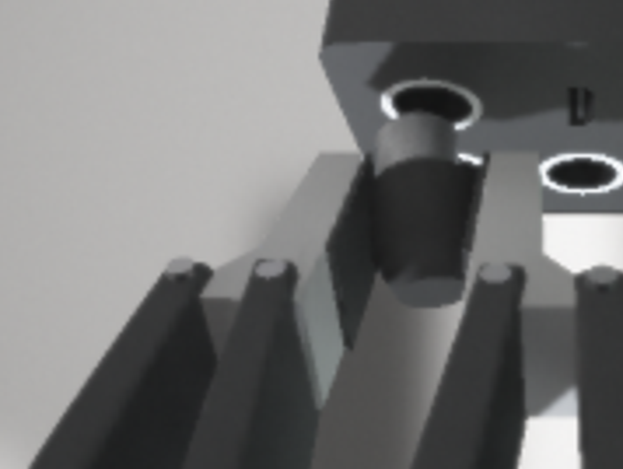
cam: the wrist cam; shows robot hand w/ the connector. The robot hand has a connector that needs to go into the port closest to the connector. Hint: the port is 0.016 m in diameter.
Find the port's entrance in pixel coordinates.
[431, 106]
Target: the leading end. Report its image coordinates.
[415, 127]
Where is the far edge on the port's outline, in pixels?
[429, 126]
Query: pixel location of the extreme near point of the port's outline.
[434, 85]
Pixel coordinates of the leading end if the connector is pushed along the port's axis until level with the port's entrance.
[417, 112]
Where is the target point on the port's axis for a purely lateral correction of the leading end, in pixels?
[430, 120]
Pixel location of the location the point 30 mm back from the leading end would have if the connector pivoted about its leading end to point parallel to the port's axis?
[401, 271]
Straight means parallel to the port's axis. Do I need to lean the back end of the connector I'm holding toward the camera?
No.
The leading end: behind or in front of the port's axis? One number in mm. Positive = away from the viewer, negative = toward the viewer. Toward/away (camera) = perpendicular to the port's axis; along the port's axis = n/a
+3.1
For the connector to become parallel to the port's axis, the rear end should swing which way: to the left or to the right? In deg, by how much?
Left, 9.8°
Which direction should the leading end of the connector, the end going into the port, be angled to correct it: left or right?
right
